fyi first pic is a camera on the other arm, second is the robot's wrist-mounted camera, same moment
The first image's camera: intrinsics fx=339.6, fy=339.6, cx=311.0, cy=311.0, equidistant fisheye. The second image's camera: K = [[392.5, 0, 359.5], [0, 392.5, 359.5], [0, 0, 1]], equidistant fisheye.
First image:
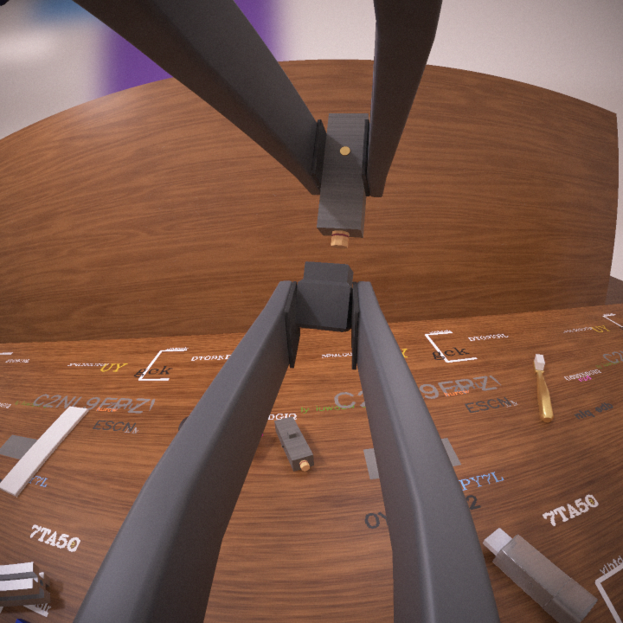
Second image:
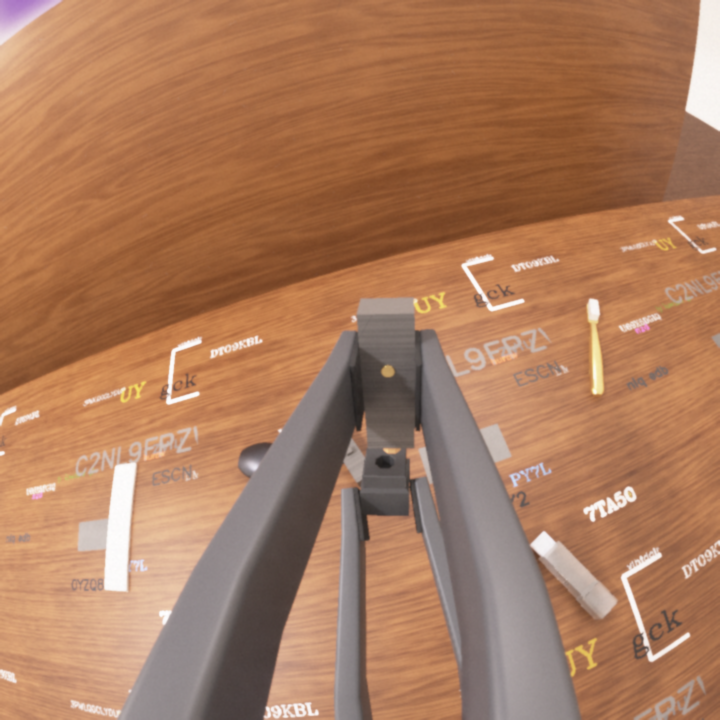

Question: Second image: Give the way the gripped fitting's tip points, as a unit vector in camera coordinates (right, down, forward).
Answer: [0.07, 0.86, 0.51]
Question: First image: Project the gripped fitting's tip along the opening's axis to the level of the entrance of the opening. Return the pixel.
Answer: [337, 266]
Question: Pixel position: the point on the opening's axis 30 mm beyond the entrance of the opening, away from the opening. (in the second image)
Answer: [382, 398]
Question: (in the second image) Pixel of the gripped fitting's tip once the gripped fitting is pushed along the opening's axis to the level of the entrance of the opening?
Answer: [392, 462]
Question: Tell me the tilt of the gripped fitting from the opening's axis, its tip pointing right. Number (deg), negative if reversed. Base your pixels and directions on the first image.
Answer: 0
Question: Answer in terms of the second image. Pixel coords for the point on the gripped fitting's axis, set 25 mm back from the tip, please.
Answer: [390, 393]
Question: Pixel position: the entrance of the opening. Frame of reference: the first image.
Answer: [330, 266]
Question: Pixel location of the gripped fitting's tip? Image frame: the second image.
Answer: [392, 448]
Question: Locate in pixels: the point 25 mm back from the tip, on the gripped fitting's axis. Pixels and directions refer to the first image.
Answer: [344, 186]
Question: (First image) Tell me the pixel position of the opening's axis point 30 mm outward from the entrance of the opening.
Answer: [337, 192]
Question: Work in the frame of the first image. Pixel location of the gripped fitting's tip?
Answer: [339, 246]
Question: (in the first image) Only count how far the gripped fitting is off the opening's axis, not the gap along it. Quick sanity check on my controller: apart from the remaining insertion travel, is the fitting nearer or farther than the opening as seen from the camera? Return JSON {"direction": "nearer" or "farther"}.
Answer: {"direction": "nearer"}
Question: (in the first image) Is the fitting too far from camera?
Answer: No
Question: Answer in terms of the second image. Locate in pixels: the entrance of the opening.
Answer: [385, 461]
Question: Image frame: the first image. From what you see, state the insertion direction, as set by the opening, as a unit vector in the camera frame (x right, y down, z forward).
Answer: [-0.10, 0.99, -0.01]
